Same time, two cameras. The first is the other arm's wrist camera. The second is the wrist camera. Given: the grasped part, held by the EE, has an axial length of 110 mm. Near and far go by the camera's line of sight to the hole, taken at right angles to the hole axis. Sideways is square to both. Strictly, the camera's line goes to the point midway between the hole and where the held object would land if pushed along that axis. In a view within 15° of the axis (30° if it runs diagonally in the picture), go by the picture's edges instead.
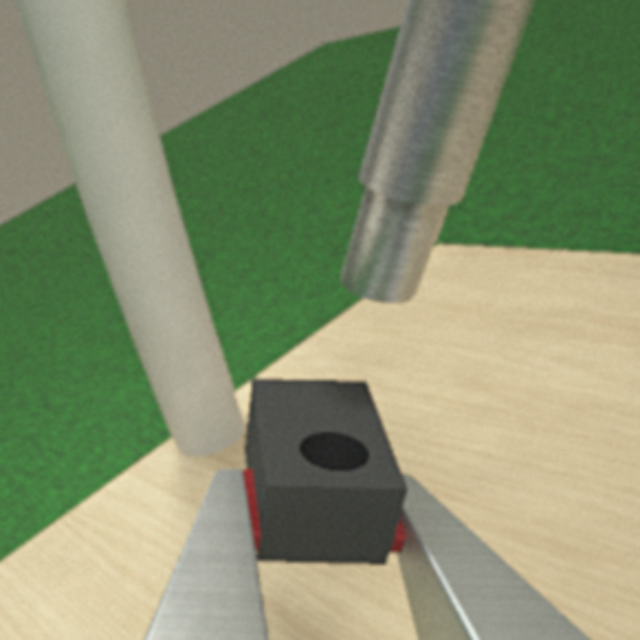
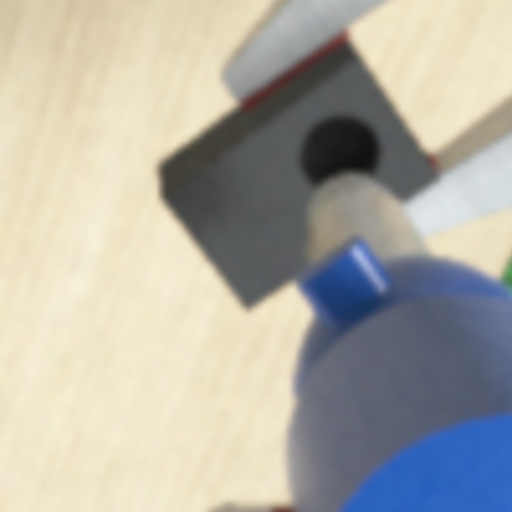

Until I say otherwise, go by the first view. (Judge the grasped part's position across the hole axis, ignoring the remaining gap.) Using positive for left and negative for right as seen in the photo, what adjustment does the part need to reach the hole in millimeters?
+1.5 mm
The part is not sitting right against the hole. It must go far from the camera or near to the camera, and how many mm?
Near to the camera, by 1.9 mm.
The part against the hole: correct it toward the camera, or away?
toward the camera
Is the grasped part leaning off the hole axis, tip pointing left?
yes
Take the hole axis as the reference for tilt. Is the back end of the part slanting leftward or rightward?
It slants rightward.
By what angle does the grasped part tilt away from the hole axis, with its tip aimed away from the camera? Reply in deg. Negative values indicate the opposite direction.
0
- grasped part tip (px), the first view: (377, 287)
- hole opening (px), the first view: (334, 451)
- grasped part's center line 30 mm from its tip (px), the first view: (455, 46)
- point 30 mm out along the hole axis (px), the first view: (369, 275)
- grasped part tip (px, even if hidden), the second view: (349, 217)
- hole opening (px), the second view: (340, 154)
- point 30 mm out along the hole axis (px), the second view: (370, 227)
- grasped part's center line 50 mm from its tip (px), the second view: (400, 337)
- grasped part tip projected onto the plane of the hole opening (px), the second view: (323, 150)
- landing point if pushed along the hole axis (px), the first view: (344, 446)
